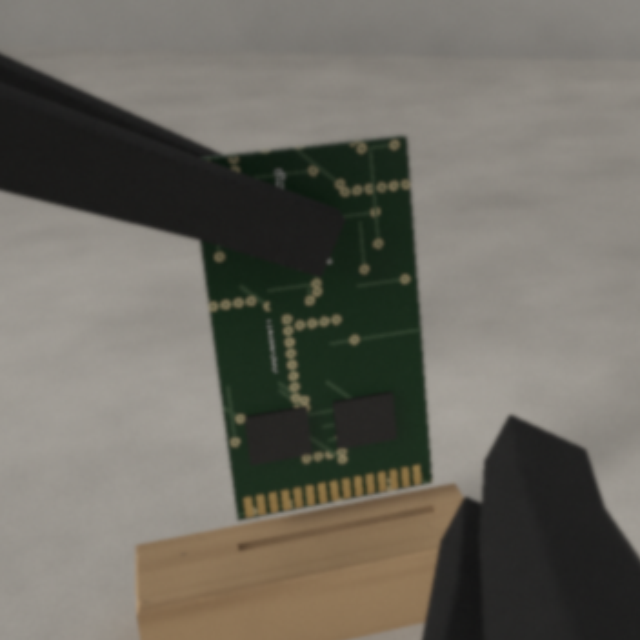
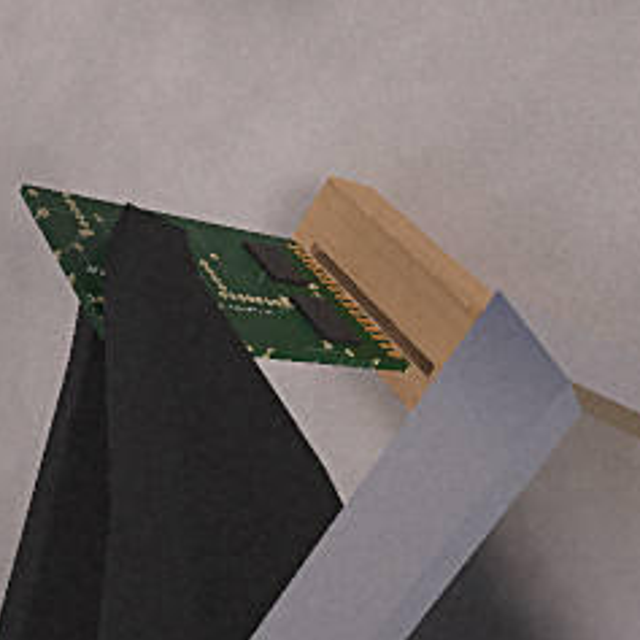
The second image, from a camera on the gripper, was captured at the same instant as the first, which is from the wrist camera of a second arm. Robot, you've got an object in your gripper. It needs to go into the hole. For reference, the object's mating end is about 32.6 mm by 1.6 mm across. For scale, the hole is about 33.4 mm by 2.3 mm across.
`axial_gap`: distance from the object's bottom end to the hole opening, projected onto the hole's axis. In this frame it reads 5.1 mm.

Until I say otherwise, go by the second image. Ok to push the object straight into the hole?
Yes. It's lined up and straight, so guide it straight in.
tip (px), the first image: (336, 500)
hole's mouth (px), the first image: (339, 527)
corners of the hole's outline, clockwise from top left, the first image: (237, 543), (433, 504), (437, 511), (238, 551)
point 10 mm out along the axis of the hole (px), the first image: (333, 473)
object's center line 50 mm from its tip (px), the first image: (306, 209)
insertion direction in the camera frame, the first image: [0.05, 0.95, 0.31]
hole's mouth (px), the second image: (366, 303)
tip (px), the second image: (346, 300)
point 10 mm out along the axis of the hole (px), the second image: (328, 297)
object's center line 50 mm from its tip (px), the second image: (115, 263)
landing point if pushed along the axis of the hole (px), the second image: (365, 304)
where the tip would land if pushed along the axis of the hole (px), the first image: (339, 526)
